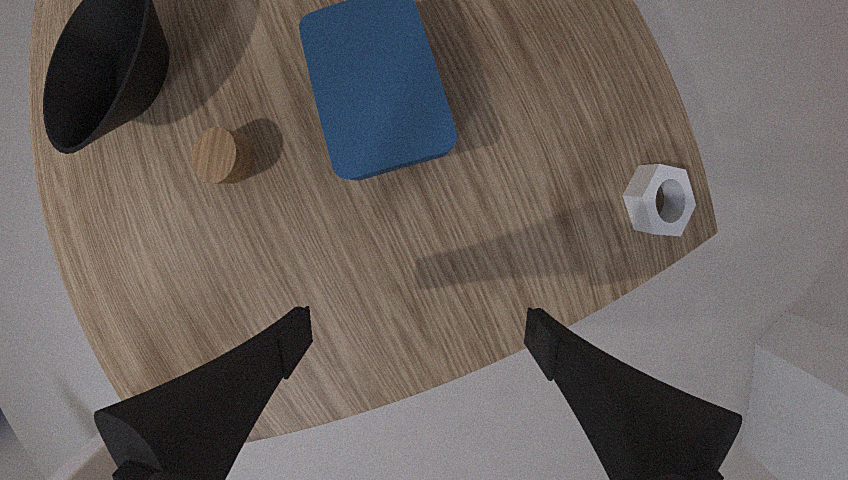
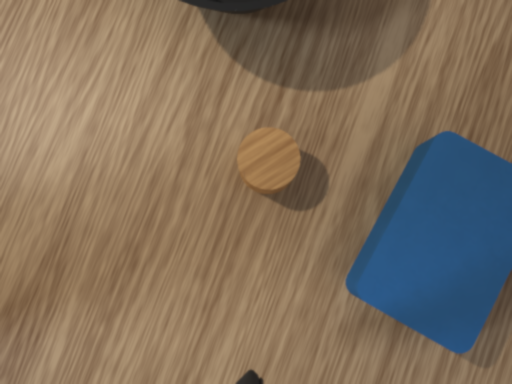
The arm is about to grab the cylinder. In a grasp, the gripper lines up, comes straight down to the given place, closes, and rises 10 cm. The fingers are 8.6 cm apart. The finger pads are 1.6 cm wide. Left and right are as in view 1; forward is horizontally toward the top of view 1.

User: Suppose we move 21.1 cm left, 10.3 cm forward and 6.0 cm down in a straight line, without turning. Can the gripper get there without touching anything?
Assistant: No.
